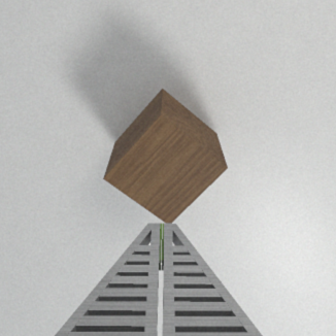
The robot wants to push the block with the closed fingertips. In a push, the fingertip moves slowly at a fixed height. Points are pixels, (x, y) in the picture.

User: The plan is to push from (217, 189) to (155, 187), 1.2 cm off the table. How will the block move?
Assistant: It slides, and turns clockwise by about 30° (seen from above).
